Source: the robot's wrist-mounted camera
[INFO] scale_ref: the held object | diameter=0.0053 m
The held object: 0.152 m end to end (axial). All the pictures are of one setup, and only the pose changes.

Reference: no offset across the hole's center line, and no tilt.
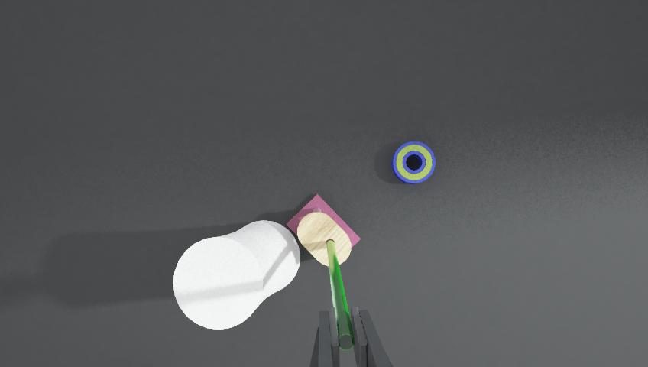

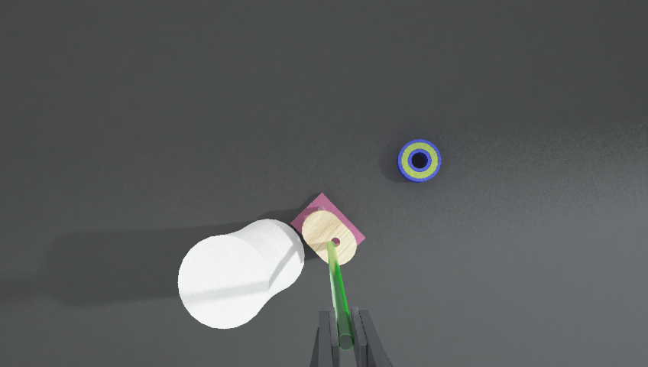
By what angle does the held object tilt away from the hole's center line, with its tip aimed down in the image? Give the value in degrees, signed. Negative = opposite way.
+0.1
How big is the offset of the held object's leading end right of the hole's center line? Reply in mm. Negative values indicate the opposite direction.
-3
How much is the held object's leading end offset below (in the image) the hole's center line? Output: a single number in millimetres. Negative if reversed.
+2
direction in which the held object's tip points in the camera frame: [-0.01, -0.06, 1.00]
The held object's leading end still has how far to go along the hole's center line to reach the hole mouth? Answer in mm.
Unclear when looking along the axis: probably 0 to 21 mm. A look from the side would settle it.

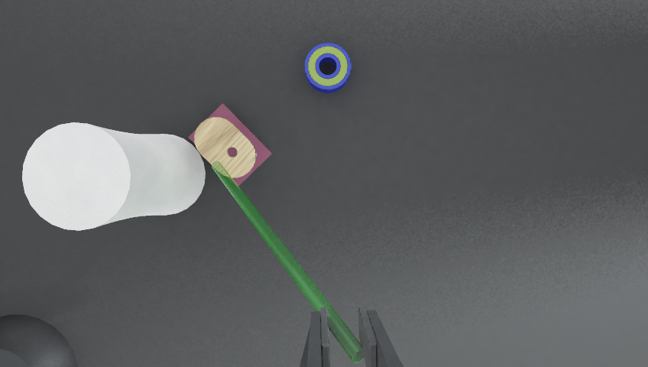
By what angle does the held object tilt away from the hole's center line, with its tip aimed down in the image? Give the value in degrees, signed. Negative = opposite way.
-18.3
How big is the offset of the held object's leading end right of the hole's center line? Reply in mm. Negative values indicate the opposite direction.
-9
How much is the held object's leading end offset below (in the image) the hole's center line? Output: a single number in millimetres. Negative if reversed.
+7
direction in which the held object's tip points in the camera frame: [-0.47, -0.42, 0.78]
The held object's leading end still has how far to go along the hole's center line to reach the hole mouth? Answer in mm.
Unclear when looking along the axis: probably 0 to 23 mm. A look from the side would settle it.

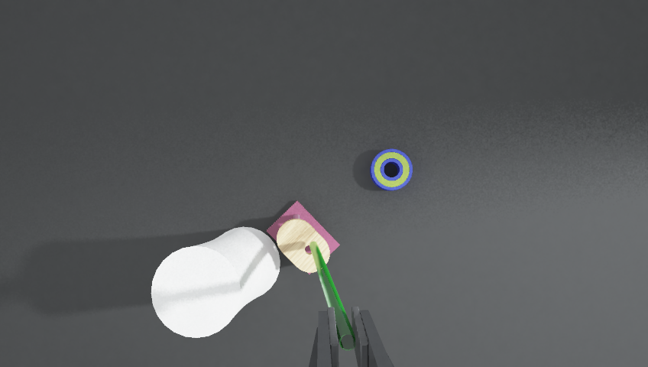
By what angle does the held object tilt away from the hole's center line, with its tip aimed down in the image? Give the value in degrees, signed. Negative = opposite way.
+0.1
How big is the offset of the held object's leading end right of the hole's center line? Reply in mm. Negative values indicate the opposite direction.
+3
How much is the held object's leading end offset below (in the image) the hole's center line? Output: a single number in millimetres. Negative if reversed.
-5
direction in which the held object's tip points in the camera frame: [-0.09, -0.06, 0.99]
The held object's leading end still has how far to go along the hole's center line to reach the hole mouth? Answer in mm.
Unclear when looking along the axis: probably 0 to 29 mm. A look from the side would settle it.

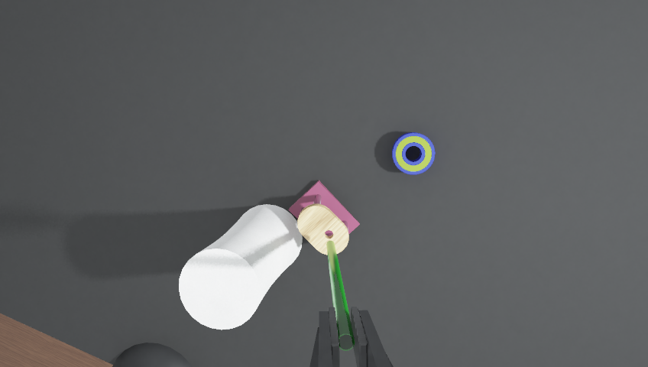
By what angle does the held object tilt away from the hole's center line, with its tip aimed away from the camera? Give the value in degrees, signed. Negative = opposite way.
+10.4
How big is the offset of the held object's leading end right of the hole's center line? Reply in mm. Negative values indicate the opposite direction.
+1
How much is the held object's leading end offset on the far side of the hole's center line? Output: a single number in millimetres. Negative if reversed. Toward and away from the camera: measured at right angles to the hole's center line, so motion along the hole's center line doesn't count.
0
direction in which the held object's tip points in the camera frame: [-0.02, -0.06, 1.00]
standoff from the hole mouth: 18 mm
